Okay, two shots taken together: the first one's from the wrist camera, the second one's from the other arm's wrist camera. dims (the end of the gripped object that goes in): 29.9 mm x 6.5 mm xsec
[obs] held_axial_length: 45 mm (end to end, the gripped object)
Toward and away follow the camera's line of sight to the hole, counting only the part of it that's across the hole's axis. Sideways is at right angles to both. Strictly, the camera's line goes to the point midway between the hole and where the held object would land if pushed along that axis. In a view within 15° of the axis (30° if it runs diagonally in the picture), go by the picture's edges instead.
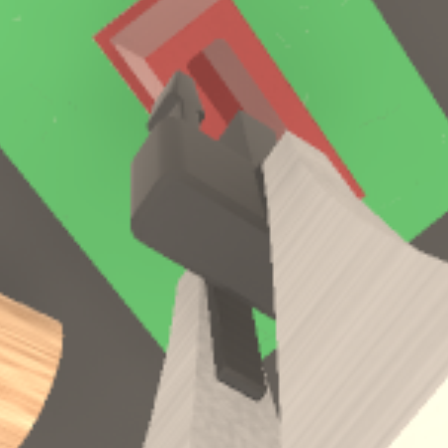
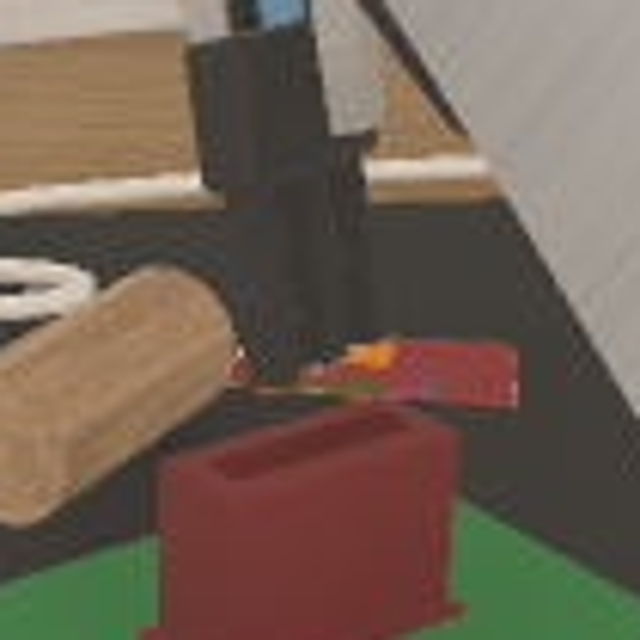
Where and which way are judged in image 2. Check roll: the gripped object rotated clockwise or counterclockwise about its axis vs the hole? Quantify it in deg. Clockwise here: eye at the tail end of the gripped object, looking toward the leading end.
21.9° counterclockwise

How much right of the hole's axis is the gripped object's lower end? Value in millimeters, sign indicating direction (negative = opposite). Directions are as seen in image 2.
1

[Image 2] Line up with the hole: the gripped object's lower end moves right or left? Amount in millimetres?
1 mm left

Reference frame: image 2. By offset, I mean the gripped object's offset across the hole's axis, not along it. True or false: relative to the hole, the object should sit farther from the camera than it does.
False

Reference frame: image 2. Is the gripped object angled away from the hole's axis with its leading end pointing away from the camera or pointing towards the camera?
towards

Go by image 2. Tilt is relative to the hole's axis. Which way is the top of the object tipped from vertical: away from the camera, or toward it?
away

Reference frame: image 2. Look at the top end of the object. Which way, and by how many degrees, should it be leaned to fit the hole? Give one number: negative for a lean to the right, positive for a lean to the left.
-10.0°

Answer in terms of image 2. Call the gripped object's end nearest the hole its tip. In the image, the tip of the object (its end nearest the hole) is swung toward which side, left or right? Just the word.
right
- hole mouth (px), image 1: [259, 130]
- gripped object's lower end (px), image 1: [243, 137]
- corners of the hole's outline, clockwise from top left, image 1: [183, 64], [221, 34], [331, 192], [296, 220]
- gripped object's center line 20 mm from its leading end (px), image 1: [256, 191]
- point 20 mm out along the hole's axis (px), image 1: [304, 156]
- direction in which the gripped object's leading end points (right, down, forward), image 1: [-0.02, -0.41, 0.91]
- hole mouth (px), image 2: [311, 444]
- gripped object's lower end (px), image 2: [319, 361]
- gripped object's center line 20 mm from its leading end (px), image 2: [300, 214]
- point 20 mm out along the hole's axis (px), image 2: [317, 304]
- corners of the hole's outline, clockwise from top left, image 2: [204, 462], [380, 408], [415, 426], [236, 482]
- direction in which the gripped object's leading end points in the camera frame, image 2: [0.16, 0.97, 0.18]
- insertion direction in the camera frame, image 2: [0.02, 0.92, 0.40]
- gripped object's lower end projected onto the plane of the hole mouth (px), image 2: [316, 426]
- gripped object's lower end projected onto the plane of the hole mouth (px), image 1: [225, 125]

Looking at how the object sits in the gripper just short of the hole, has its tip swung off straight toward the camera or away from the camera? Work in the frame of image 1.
Its tip has swung 5.5° away from the camera.
